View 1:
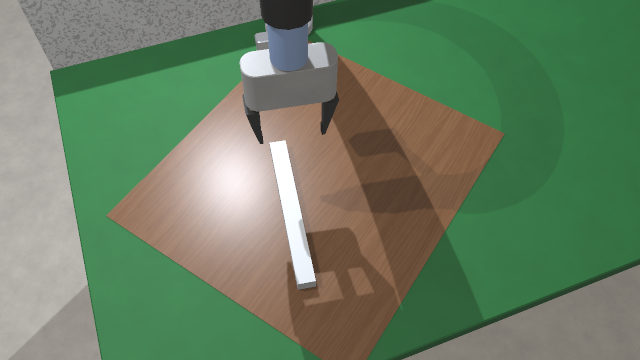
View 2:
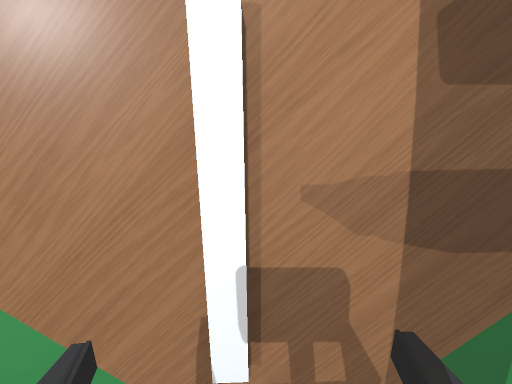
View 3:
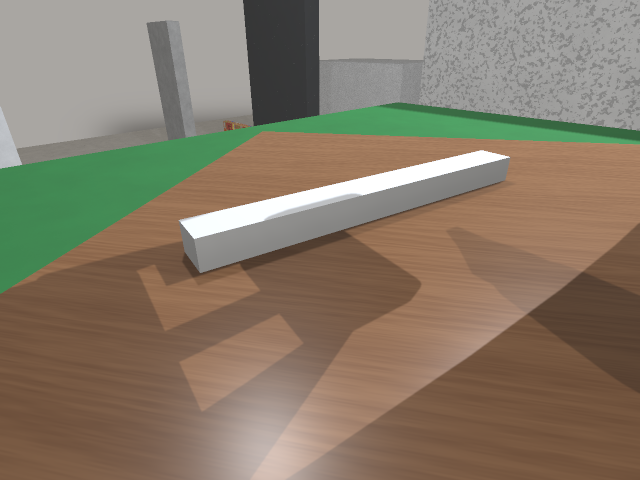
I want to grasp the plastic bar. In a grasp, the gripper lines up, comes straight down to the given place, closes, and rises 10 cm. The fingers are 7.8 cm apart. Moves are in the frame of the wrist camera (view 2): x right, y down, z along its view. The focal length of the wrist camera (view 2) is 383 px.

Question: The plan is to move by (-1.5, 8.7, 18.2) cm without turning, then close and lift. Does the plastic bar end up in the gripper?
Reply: Yes

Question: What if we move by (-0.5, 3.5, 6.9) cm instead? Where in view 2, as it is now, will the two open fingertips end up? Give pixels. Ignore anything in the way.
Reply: (149, 366) and (325, 360)

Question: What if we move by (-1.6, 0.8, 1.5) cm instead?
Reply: (61, 360) and (322, 350)

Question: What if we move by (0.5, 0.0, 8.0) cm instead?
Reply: (177, 281) and (343, 276)

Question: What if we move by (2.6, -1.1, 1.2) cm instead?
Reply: (201, 298) and (464, 289)
